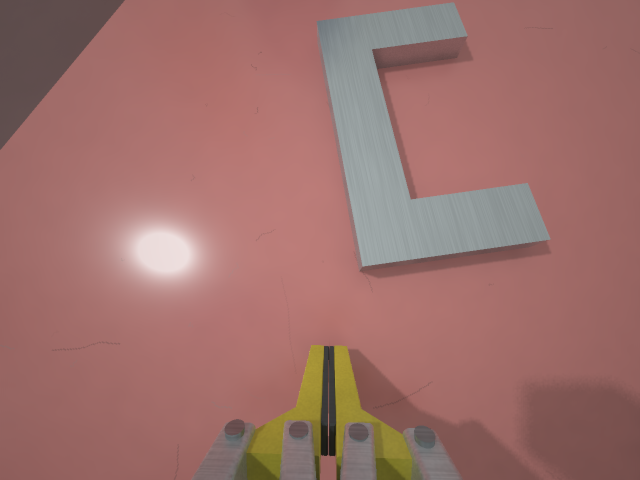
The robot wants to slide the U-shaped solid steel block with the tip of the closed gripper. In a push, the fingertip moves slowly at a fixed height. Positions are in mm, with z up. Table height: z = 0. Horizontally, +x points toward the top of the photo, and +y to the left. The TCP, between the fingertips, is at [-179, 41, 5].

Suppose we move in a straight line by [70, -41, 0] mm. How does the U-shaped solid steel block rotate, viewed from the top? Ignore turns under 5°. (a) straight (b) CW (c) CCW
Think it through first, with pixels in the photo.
The push goes from [329, 356] to [416, 194].
In the photo, it goes mostly up.
The center of mass is at [393, 124].
The push's line passes right of the center of mass.
Pushing up, right of the center of mass, turns it counterclockwise.
Answer: c

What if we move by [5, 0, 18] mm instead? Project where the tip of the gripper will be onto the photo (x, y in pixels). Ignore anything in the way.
[328, 348]
